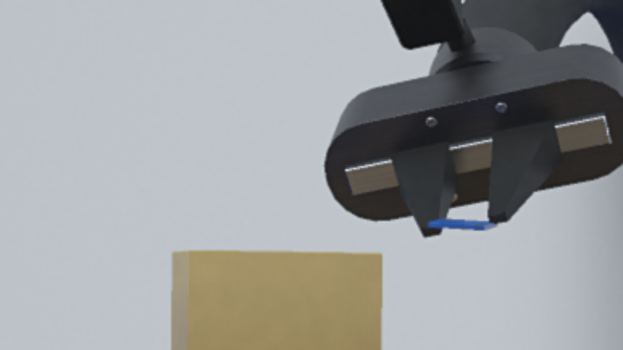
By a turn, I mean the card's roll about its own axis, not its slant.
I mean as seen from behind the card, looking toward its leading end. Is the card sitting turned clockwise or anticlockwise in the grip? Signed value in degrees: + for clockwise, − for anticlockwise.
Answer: -14

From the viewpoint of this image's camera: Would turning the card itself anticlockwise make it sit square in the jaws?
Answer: yes

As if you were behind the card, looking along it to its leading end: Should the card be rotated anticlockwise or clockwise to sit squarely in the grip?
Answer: clockwise

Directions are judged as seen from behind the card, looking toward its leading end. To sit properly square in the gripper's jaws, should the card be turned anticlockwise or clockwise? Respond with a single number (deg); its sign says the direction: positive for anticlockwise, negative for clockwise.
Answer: -14

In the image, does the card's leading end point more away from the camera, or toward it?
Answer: toward
